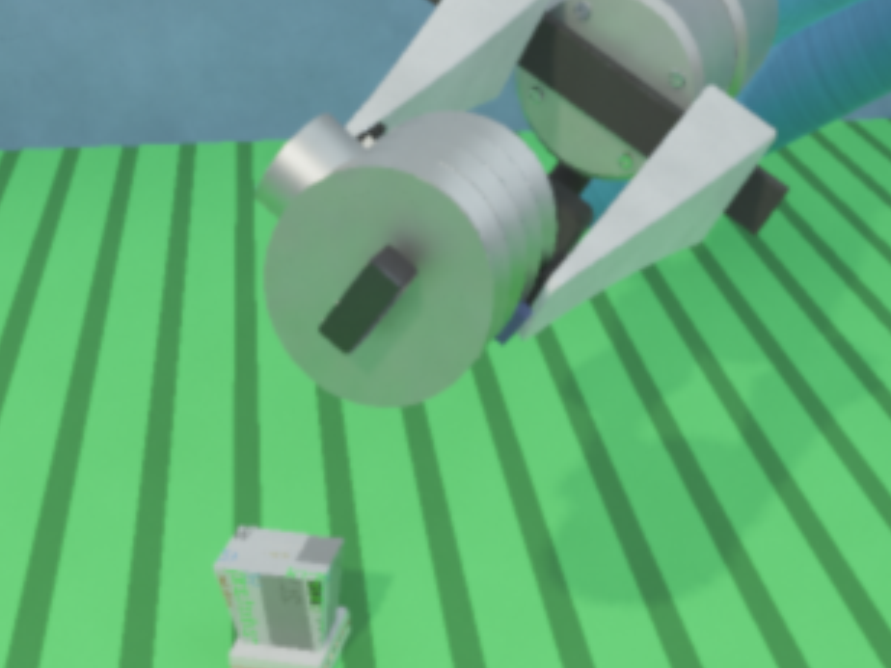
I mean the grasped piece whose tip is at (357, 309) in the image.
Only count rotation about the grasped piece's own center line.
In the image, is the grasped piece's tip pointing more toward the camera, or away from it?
toward

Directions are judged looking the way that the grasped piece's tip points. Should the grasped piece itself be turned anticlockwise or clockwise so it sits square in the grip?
clockwise

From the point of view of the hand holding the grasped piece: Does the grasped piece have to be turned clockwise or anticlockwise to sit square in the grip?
clockwise
